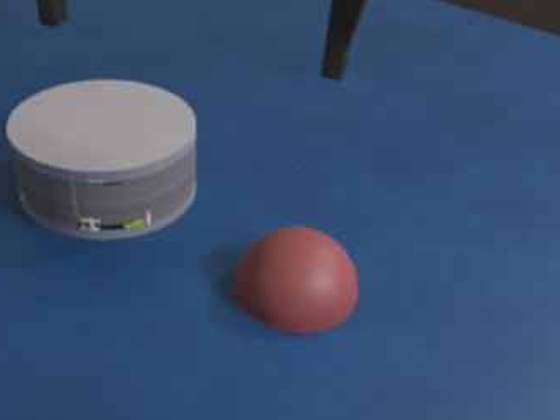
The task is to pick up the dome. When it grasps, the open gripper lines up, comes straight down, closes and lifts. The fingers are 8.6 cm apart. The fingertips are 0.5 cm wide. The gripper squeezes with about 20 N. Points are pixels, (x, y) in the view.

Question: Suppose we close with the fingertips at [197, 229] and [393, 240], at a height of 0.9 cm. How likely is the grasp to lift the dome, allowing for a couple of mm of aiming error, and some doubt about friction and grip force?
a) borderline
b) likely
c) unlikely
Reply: c
